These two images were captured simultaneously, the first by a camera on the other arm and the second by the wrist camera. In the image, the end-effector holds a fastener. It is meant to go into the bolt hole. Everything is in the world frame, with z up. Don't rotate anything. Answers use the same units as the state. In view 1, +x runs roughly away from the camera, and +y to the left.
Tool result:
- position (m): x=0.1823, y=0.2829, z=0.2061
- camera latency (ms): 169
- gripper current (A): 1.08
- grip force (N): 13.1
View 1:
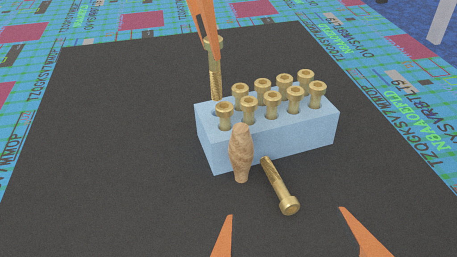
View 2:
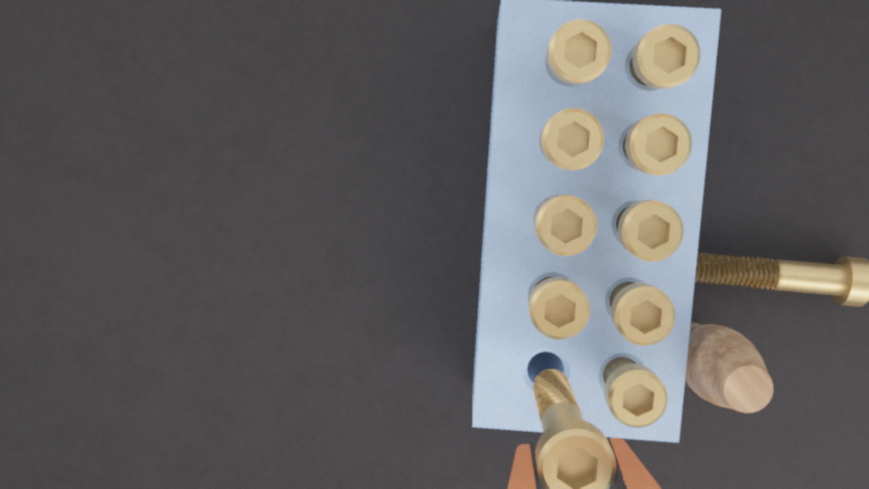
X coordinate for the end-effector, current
0.1823 m
